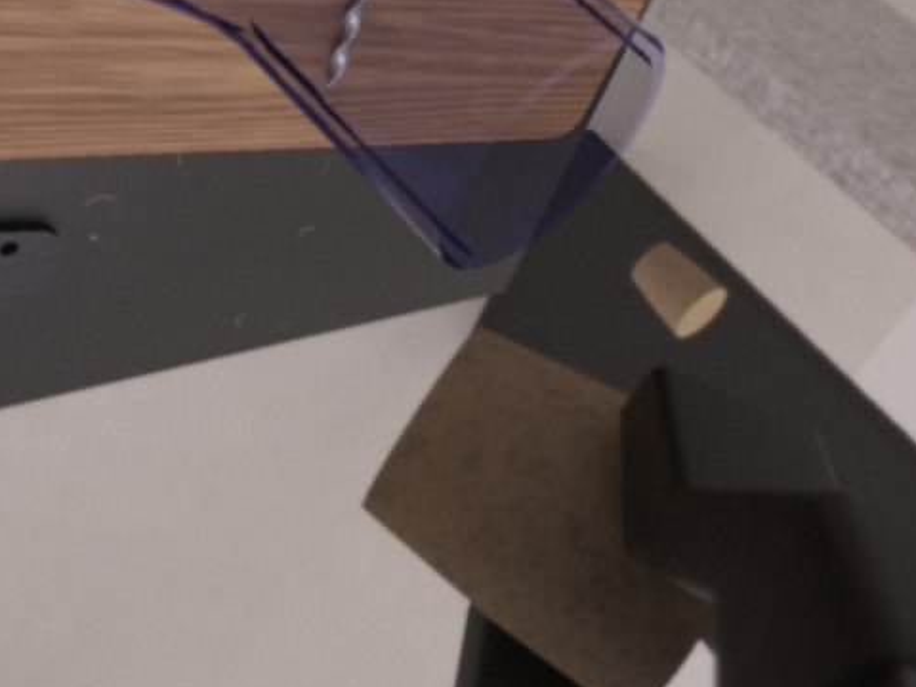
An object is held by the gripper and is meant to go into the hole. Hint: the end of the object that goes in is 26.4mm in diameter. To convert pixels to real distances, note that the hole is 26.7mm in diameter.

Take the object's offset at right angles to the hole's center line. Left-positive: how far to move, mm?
-28 mm

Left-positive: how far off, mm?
28 mm

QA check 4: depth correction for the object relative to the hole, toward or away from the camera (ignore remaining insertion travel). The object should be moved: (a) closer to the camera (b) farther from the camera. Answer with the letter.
a

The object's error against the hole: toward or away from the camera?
Away

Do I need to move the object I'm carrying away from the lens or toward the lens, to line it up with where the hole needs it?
I need to move it toward the lens.

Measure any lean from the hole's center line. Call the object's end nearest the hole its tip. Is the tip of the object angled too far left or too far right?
Too far left

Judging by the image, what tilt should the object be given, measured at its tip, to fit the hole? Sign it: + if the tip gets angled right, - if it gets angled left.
14°

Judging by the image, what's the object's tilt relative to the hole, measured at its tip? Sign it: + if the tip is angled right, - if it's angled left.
-14°

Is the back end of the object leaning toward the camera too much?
No

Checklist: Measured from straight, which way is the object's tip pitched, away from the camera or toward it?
The tip is pitched 14° toward the camera.

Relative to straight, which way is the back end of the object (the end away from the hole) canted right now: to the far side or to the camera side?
Far side
